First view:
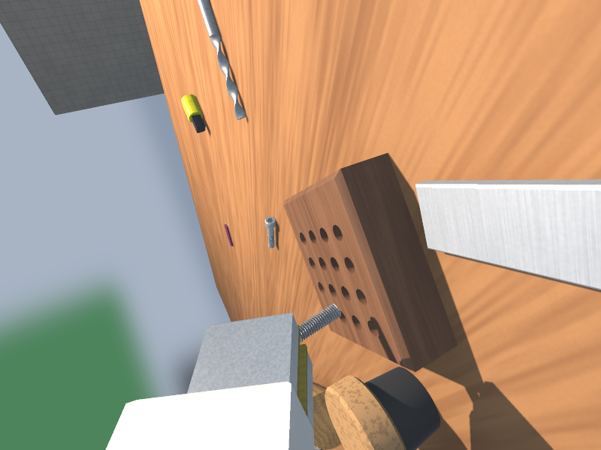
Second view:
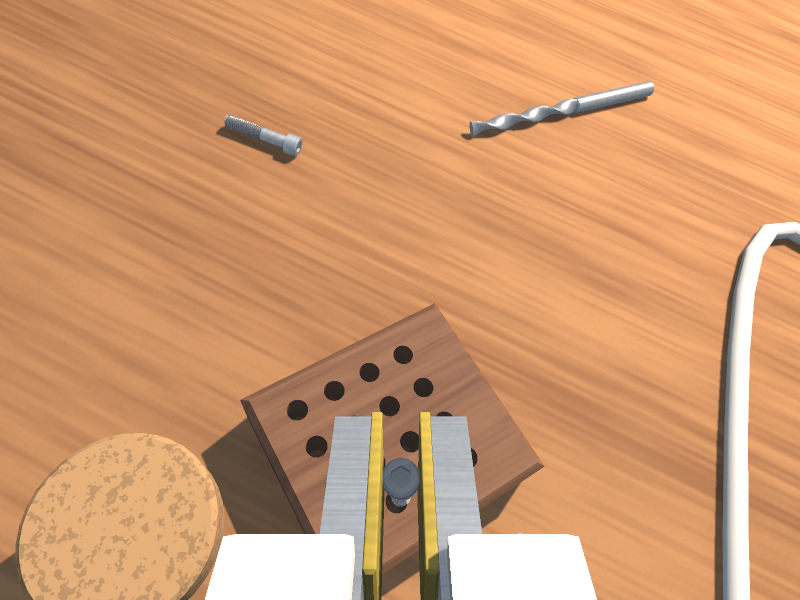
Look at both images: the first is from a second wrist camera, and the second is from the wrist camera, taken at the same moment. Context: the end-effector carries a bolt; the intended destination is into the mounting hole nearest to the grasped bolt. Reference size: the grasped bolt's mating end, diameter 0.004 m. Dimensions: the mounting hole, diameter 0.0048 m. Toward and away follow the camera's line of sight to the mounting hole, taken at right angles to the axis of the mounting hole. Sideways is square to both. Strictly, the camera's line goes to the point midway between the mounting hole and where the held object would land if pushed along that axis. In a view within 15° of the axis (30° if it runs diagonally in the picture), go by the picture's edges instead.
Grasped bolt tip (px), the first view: (337, 309)
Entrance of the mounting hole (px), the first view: (361, 297)
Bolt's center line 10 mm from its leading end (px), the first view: (305, 330)
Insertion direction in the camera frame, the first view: [0.88, -0.34, 0.34]
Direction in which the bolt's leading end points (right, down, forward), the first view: [0.85, -0.45, 0.29]
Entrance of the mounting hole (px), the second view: (396, 501)
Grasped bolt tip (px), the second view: (400, 496)
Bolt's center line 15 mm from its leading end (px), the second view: (400, 485)
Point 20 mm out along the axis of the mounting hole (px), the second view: (409, 486)
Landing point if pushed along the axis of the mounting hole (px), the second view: (396, 501)
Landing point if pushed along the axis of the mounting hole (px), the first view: (361, 297)
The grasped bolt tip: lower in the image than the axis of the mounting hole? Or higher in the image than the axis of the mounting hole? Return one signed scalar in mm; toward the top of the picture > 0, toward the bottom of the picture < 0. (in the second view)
0.0
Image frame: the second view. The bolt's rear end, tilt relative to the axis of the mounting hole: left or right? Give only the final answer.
Left
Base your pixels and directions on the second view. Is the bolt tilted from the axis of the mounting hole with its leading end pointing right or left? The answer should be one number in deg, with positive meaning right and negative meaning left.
7
